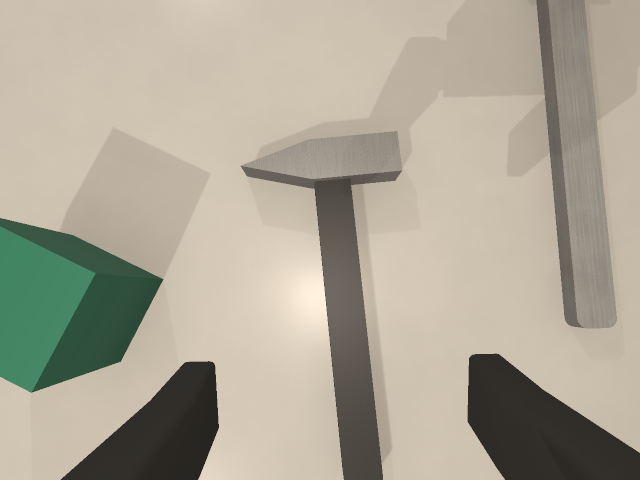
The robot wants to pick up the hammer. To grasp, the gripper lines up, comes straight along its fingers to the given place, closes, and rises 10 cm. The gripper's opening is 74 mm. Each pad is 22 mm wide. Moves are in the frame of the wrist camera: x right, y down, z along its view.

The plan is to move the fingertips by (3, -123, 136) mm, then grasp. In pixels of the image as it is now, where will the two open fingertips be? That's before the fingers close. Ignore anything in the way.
(274, 111) and (397, 108)

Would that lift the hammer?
No

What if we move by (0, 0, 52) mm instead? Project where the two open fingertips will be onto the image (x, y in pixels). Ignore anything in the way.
(246, 352) and (425, 347)

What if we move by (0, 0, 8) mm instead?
(223, 387) and (459, 381)

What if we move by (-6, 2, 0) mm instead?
(195, 405) and (446, 398)
